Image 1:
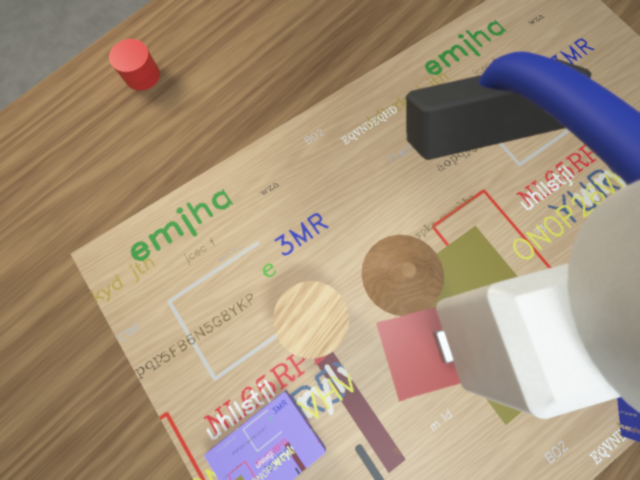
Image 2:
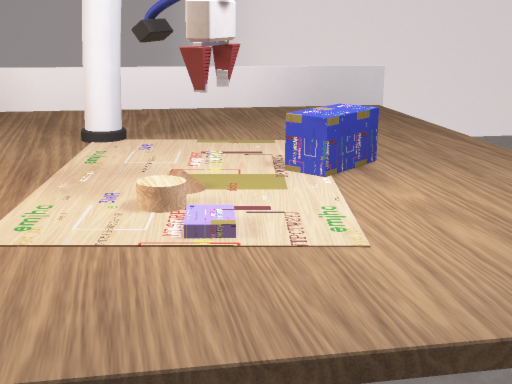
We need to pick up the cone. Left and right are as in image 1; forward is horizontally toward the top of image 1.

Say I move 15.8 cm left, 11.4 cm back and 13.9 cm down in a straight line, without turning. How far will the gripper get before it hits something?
About 22.3 cm
